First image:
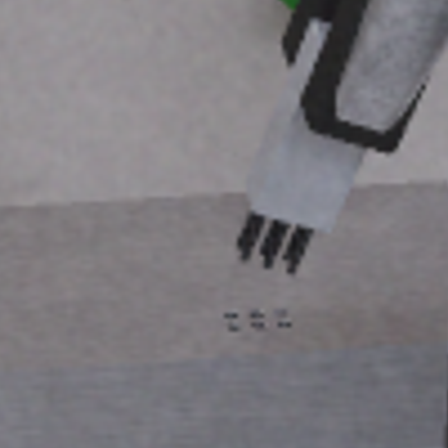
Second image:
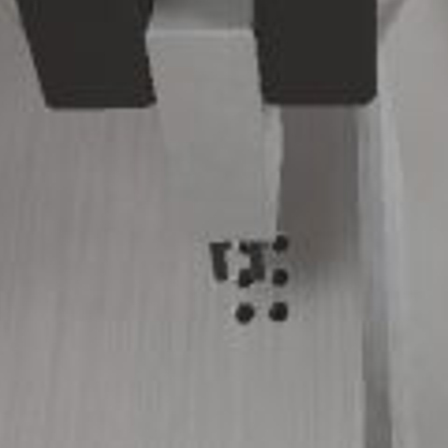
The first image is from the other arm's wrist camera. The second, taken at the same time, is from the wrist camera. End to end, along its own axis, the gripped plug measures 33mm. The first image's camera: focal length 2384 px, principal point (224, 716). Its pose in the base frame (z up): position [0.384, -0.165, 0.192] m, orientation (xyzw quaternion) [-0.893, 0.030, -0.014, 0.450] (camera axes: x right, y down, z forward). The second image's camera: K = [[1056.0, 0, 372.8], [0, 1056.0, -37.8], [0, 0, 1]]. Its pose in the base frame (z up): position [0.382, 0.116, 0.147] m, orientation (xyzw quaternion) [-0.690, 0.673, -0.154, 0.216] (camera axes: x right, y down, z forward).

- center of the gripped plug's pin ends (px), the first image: (265, 260)
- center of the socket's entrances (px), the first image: (258, 319)
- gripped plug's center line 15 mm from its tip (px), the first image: (305, 166)
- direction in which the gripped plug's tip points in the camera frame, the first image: [-0.35, 0.73, 0.58]
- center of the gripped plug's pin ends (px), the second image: (243, 244)
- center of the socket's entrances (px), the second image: (262, 277)
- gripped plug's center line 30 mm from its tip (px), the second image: (212, 14)
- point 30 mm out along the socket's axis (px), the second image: (198, 182)
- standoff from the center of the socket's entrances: 8.8 mm
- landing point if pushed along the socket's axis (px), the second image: (258, 267)
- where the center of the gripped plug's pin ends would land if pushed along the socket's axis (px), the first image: (264, 317)

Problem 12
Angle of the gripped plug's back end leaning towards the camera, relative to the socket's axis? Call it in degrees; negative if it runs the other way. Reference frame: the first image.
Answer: 2

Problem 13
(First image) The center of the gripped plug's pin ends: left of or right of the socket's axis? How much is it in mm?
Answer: right, 0.9 mm

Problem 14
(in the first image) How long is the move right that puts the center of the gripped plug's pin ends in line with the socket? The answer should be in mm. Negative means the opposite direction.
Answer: -0.9

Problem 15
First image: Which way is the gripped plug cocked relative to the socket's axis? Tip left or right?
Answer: left

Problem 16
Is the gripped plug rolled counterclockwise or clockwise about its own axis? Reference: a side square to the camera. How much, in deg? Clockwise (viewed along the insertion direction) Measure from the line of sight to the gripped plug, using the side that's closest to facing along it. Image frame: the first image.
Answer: Can't tell exactly from this view: somewhere between 12° counterclockwise and 46° counterclockwise. A closer look or another angle would help.

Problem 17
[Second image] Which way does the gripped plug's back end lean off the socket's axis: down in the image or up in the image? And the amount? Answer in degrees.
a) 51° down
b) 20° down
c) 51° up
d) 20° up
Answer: d

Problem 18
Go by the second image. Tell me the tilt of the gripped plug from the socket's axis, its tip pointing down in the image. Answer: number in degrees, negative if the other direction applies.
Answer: 20
